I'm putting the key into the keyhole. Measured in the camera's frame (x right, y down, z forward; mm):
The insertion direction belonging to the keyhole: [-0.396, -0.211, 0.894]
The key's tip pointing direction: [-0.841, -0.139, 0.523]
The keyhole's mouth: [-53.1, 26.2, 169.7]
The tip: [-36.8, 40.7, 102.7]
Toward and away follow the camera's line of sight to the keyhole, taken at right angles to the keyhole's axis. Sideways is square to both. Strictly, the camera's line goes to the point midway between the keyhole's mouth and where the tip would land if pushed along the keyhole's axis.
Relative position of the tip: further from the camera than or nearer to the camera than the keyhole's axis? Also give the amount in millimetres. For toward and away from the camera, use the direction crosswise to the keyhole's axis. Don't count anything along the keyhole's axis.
Nearer, 2.8 mm
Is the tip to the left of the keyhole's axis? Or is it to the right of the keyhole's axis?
Left
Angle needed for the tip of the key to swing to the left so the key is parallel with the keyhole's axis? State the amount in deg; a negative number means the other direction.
-33
